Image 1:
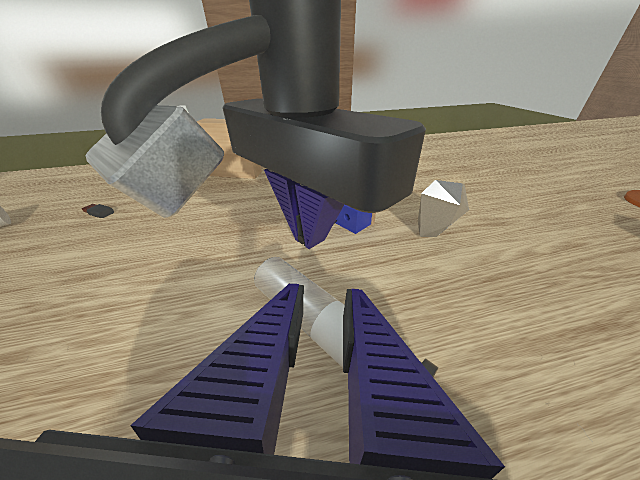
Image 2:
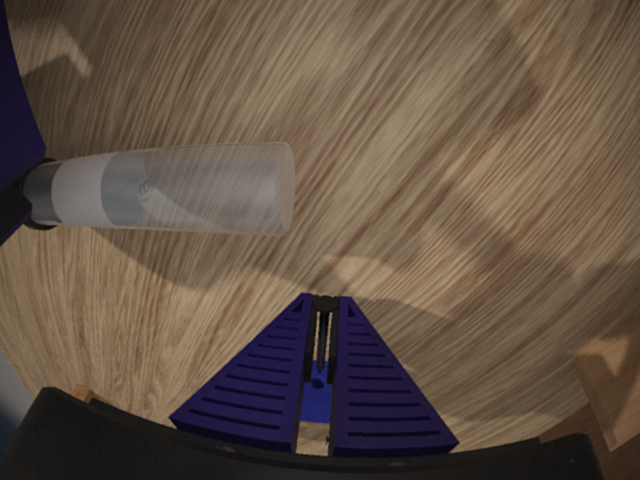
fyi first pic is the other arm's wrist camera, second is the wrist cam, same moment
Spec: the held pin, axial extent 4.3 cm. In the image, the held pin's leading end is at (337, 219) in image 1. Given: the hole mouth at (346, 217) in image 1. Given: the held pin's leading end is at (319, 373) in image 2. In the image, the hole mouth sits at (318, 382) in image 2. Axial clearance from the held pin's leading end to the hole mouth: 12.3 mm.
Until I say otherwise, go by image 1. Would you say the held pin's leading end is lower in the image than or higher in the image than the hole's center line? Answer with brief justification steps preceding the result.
Leading end at (337, 219), hole at (346, 217)
Gap along the axis ≈ 12.3 mm
Pushed straight in, it lands at (346, 214)
Its miss has a component of 2.2 px up in the image
Scale that way ≈ 1.08 px/mm
Offset = 2.2 / 1.08 = 2.0 mm
Answer: higher

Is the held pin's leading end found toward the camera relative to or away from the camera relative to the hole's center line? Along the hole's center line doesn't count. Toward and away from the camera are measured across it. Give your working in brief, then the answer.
Image 1: leading end at (337, 219), hole at (346, 217)
Image 2: leading end at (319, 373), hole at (318, 382)
Let g be the gap along the axis, d the offset away from image 1's camera, and s the offset downward in image 1
s ≈ -2.1 mm
In image 1 it looks 8.3 mm out along the axis: 0.76 g + 0.65 d = 8.3
In image 2 it looks 0.2 mm across the axis (right is positive): 0.74 d - 0.67 s = 0.2
Solving: g = 12.3 mm, d = -1.6 mm
Answer: toward
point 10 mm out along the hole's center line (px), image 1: (339, 221)
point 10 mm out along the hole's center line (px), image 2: (319, 371)
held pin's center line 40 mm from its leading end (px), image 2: (325, 308)
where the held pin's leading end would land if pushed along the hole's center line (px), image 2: (318, 387)
